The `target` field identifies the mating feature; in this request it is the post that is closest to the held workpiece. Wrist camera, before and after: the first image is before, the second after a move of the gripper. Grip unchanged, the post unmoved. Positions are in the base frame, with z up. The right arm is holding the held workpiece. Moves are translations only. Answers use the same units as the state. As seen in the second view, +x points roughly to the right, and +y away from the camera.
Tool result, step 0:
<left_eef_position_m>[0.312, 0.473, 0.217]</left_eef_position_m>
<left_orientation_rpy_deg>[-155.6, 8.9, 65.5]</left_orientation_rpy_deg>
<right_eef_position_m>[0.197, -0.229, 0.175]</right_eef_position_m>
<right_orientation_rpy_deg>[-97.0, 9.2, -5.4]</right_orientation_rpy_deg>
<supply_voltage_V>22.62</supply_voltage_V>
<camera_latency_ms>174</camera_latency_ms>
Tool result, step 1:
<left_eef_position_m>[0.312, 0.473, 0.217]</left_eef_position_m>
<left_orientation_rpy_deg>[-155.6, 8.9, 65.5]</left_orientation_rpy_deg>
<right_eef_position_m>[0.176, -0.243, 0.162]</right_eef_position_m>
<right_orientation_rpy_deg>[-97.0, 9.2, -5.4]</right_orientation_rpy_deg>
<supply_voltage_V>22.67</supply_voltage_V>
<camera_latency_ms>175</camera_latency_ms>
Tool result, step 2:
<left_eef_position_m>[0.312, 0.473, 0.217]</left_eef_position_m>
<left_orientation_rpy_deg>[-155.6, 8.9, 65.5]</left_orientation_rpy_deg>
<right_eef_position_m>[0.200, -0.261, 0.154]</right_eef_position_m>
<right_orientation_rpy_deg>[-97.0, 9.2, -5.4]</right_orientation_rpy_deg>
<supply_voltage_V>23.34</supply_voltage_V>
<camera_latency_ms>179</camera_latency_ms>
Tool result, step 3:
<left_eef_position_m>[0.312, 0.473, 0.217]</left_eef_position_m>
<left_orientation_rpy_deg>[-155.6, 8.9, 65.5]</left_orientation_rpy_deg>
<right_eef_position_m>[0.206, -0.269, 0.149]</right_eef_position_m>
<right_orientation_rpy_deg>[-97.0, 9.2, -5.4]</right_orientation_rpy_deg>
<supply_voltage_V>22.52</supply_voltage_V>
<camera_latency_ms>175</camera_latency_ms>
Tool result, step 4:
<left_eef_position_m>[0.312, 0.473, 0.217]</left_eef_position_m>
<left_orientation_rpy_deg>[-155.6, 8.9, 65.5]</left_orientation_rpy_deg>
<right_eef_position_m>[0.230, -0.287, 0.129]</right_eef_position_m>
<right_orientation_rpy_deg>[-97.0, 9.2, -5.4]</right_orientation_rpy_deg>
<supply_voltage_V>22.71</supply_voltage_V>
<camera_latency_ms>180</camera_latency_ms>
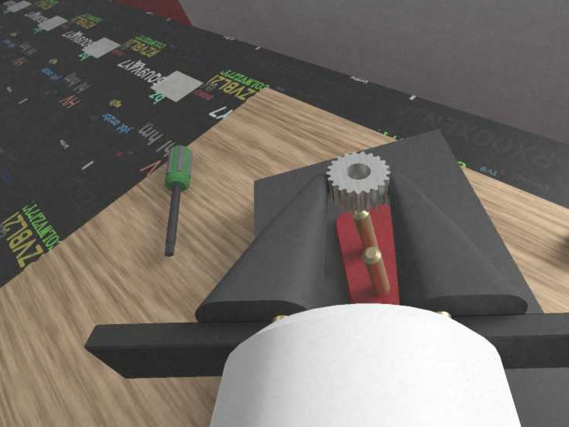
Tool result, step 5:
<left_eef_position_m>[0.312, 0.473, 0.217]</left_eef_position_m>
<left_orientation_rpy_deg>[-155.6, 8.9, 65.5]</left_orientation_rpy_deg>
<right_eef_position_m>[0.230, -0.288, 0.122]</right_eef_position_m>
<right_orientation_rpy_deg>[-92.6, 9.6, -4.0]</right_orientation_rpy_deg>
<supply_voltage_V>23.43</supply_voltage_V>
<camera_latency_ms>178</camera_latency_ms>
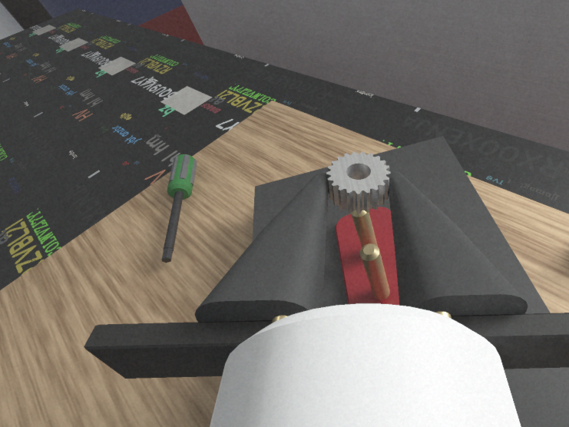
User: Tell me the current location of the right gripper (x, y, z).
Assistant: [0.230, -0.288, 0.122]
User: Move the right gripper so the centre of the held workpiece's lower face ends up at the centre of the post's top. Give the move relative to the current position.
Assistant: [-0.002, -0.006, -0.033]
